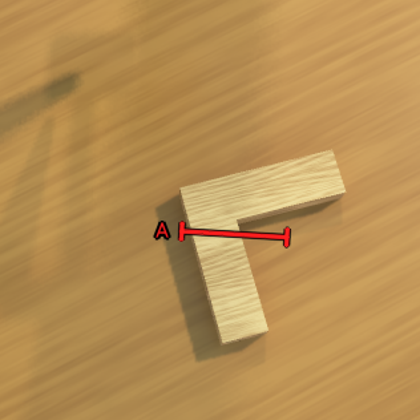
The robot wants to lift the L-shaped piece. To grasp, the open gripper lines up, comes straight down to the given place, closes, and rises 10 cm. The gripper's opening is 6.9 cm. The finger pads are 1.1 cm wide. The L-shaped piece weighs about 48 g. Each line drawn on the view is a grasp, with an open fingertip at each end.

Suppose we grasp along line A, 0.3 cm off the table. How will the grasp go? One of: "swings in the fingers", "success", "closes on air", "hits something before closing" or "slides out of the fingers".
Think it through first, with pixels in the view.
Open fingertips: (181, 231) and (286, 237)
Way in: clear.
The fingers overlap it by 1.2 cm from their tips.
Width at the pads: 3.3 cm
Once gripped, the pads press on it about 15° from head-on.
Weight: about 48 g
Center of mass: (247, 229), 2.3 cm horizontally from the middle of where it's gripped
The pads can hold that.
Answer: success
